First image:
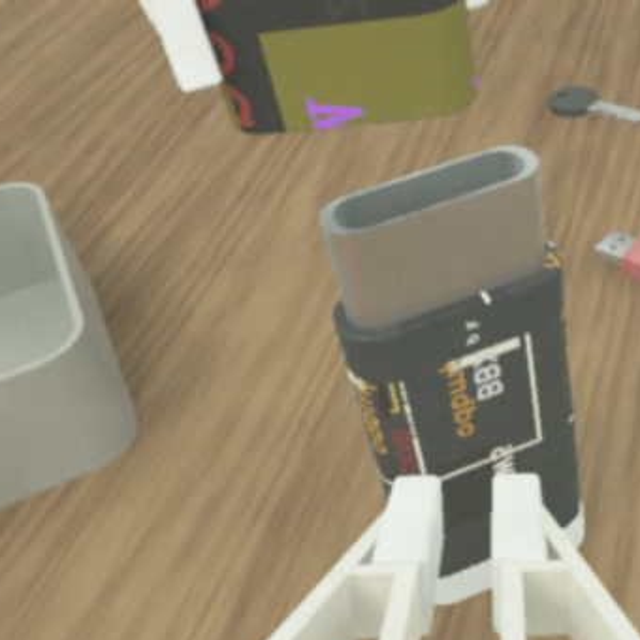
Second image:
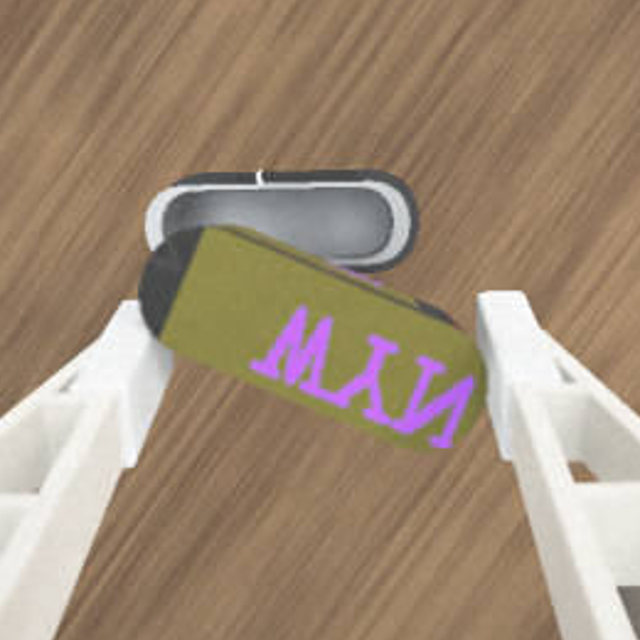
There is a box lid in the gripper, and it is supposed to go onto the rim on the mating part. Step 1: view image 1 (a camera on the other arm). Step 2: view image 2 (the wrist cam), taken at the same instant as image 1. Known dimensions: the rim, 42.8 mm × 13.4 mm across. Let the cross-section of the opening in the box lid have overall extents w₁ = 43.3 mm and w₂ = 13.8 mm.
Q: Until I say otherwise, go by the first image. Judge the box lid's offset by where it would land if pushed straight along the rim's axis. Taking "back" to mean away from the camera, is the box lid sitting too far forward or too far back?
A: too far back
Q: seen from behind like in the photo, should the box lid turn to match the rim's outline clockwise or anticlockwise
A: anticlockwise
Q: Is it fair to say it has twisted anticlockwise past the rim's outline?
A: No
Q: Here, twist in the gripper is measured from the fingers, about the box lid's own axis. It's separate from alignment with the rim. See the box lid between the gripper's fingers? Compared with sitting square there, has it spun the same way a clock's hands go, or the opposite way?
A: It has spun the same way as a clock's hands, by 24°.
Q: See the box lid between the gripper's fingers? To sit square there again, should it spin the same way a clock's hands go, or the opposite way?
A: It should spin the opposite way to a clock's hands, by 24°.
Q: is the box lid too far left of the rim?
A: yes
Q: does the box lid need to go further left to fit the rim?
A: no
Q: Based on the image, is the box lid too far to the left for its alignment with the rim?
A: Yes
